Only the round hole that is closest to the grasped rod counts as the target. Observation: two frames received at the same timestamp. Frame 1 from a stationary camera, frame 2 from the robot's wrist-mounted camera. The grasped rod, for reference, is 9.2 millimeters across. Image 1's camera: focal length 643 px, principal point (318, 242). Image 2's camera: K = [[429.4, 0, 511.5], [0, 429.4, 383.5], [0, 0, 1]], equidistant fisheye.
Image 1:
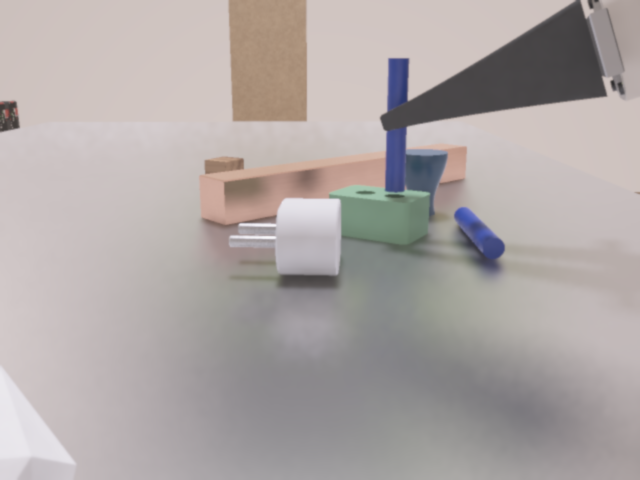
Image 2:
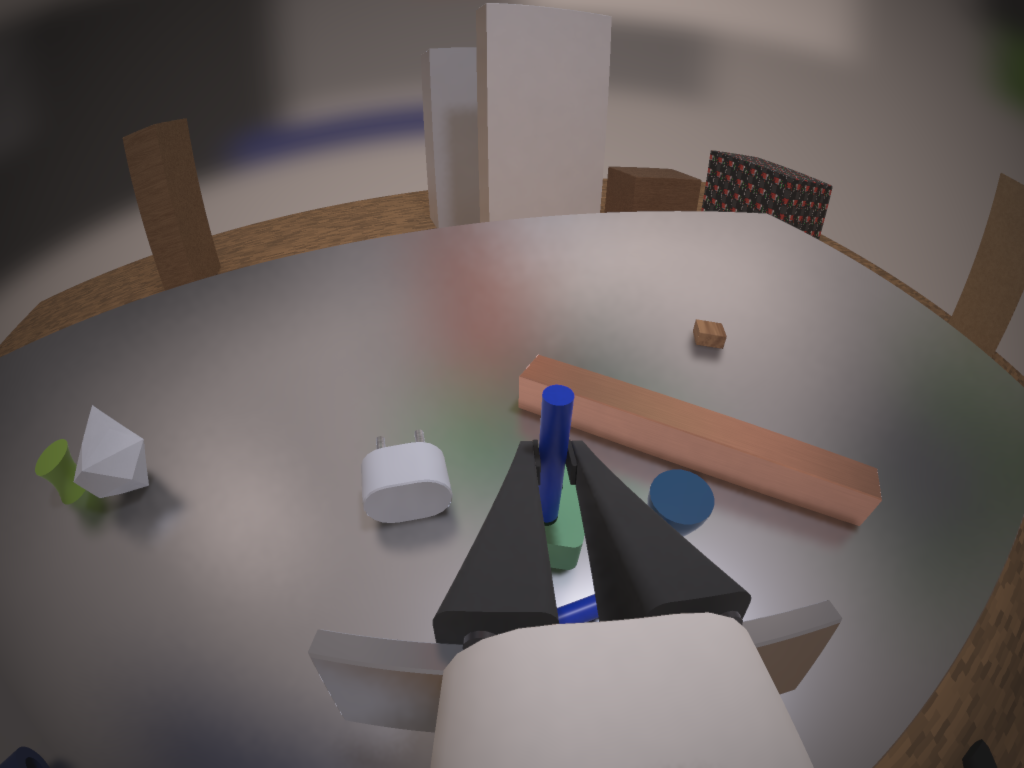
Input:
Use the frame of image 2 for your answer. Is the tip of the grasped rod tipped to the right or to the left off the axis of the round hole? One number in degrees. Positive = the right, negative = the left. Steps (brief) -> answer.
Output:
Tip at (546, 512)
50 mm back along its center line: (556, 417)
If it were straight, that would be at (556, 417)
The difference has a component of 0.0 px to the right
At about 3.36 px/mm, that's 0.0 / 3.36 = 0.0 mm
Its rear end leans asin(0.0 / 50) = 0° that way
Answer: 0
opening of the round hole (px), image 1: (394, 195)
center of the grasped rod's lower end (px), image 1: (394, 190)
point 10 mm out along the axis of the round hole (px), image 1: (395, 174)
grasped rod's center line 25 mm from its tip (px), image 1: (396, 136)
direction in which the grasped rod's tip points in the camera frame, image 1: [0.00, 0.96, 0.27]
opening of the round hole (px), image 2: (545, 515)
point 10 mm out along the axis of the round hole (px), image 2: (547, 500)
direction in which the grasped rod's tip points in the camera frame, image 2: [0.00, 0.78, 0.63]
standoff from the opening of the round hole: 2.3 mm
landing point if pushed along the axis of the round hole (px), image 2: (545, 515)
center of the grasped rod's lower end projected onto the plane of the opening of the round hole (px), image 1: (394, 195)
